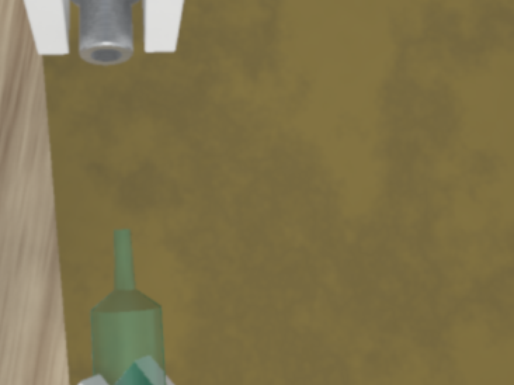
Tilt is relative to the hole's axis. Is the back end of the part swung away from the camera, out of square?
Yes
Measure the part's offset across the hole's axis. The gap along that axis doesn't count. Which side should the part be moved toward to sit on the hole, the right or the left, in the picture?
left
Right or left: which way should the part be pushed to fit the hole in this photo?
It should be pushed to the left.
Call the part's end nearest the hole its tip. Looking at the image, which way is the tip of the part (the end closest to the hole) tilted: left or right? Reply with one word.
left
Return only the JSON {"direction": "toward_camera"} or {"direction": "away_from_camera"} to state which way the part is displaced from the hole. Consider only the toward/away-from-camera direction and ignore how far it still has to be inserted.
{"direction": "toward_camera"}
